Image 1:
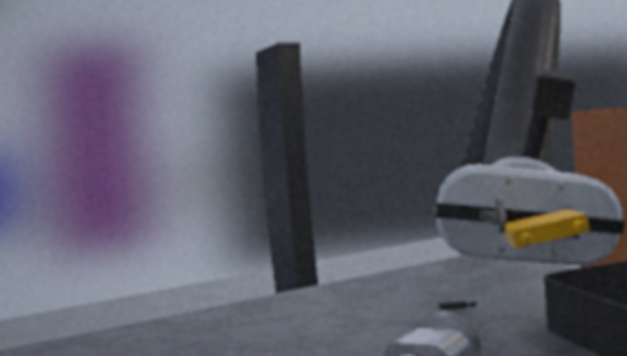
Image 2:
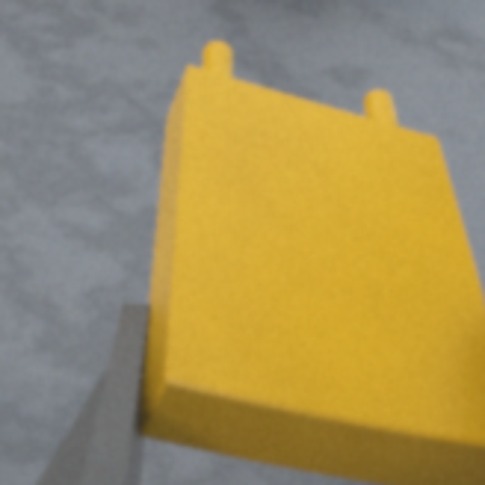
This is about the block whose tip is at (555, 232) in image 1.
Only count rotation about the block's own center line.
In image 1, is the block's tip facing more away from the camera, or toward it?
toward

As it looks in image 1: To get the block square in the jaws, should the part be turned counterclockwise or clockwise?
clockwise

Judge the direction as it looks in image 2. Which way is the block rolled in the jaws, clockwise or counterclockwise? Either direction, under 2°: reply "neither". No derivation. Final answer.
clockwise

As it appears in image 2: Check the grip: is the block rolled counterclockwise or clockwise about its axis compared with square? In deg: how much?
18° clockwise

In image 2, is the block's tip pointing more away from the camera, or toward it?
away
